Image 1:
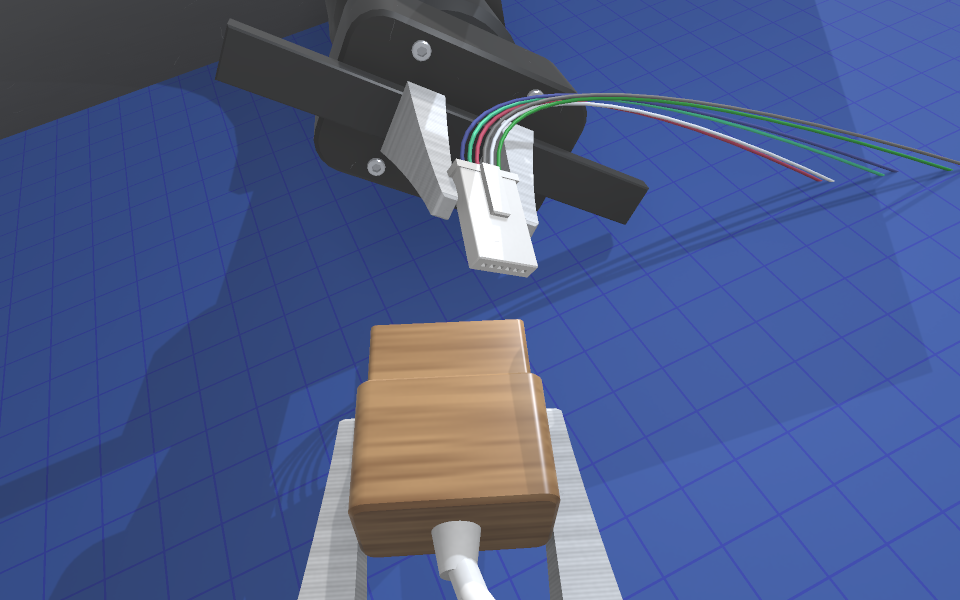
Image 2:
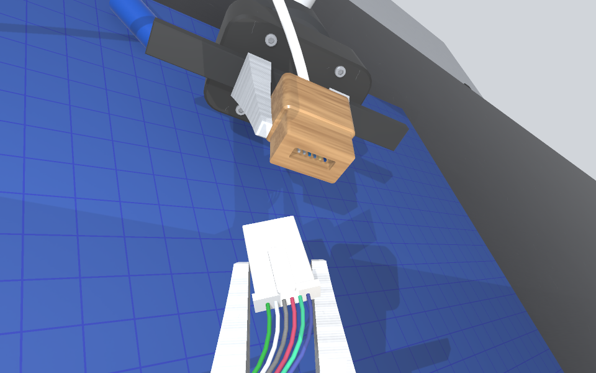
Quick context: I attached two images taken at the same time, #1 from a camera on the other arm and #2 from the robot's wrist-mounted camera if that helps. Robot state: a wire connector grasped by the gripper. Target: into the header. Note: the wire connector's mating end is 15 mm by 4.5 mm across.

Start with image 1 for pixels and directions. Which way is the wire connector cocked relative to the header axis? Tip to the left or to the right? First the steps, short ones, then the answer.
Tip at (504, 268)
20 mm back along its center line: (486, 193)
If it were straight, that would be at (496, 206)
The difference has a component of 9.1 px to the left
At about 4.4 px/mm, that's 9.1 / 4.4 = 2.1 mm
Its tail end leans asin(2.1 / 20) = 6° that way, so its tip points to the right
Final answer: right
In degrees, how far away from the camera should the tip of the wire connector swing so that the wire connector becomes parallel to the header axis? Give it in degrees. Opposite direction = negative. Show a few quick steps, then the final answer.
Tip at (504, 268)
20 mm back along its center line: (486, 193)
If it were straight, that would be at (496, 206)
The difference has a component of 15.5 px nearer to the camera
At about 3.43 px/mm, that's 15.5 / 3.43 = 4.5 mm
Its tail end leans asin(4.5 / 20) = 13° that way, so its tip points further from the camera
Final answer: -13
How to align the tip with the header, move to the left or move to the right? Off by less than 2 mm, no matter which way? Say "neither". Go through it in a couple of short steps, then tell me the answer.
Tip at (504, 268), header at (448, 349)
Gap along the axis ≈ 26.1 mm
Pushed straight in, it lands at (517, 370)
Its miss has a component of 66.7 px to the right
Scale that way ≈ 5.62 px/mm
Offset = 66.7 / 5.62 = 11.9 mm
Final answer: left
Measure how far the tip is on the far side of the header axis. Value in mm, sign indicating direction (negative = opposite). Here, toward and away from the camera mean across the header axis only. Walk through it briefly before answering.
Image 1: tip at (504, 268), header at (448, 349)
Image 2: tip at (268, 225), header at (312, 159)
Let g be the gap along the axis, d the offset away from image 1's camera, and s the offset to the right in image 1
s ≈ 11.9 mm
In image 1 it looks 16.5 mm out along the axis: 0.8 g - 0.61 d + 0.04 s = 16.5
In image 2 it looks 17.8 mm out along the axis: 0.7 g + 0.58 d - 0.42 s = 17.8
Solving: g = 26.0 mm, d = 7.9 mm
Final answer: 7.9
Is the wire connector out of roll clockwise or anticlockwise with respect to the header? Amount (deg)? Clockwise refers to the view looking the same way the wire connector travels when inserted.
anticlockwise, 28°
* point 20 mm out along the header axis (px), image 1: (445, 267)
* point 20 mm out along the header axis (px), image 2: (316, 206)
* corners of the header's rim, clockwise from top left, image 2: (295, 147), (336, 161), (328, 171), (288, 157)
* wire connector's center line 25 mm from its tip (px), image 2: (287, 296)
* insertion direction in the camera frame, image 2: [-0.04, -0.75, 0.66]
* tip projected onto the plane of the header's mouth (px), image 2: (269, 162)
